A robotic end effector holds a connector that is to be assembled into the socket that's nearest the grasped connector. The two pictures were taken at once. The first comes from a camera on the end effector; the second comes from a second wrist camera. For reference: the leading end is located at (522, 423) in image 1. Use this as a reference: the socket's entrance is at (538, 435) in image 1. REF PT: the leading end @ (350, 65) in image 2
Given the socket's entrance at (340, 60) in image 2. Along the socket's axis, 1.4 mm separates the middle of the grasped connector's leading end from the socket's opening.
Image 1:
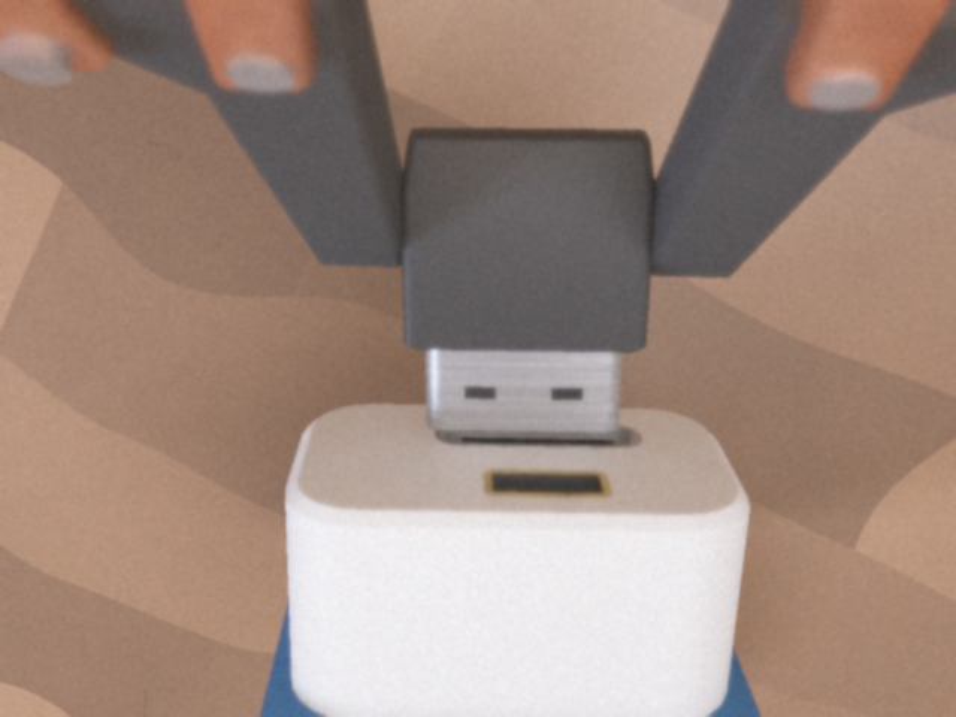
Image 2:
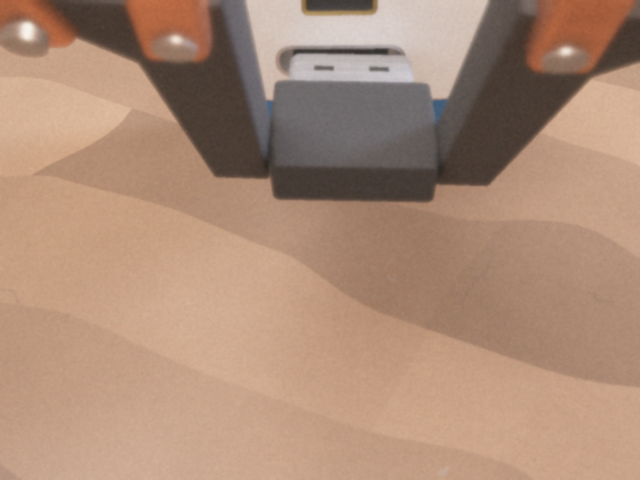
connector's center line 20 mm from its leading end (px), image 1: (525, 269)
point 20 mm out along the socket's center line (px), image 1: (546, 279)
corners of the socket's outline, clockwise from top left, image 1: (441, 424), (631, 427), (638, 446), (440, 442)
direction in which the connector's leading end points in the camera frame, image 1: [0.00, 0.92, 0.38]
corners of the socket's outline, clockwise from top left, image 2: (278, 49), (402, 47), (401, 72), (280, 73)
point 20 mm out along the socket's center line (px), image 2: (338, 124)
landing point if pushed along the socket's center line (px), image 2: (350, 61)
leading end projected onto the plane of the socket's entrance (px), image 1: (522, 434)
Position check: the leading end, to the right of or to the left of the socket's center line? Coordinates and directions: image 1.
left
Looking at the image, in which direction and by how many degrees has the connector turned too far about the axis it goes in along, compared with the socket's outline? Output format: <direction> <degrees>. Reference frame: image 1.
clockwise 3
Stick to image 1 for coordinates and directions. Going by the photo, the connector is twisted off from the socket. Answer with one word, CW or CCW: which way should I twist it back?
CCW
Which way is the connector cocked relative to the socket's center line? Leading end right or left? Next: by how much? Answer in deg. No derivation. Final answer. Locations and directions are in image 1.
right, 1 degree
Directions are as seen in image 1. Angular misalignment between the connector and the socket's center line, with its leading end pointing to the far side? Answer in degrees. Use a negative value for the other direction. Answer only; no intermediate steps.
2
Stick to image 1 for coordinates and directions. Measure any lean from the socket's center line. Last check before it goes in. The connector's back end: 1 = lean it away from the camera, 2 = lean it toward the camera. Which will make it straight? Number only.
1
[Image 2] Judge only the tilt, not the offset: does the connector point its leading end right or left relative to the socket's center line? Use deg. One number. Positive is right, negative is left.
-1
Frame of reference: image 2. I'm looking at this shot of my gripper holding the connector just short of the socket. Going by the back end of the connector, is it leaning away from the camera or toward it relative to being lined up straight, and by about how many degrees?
Toward the camera, 2°
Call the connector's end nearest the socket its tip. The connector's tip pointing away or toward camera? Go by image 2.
away
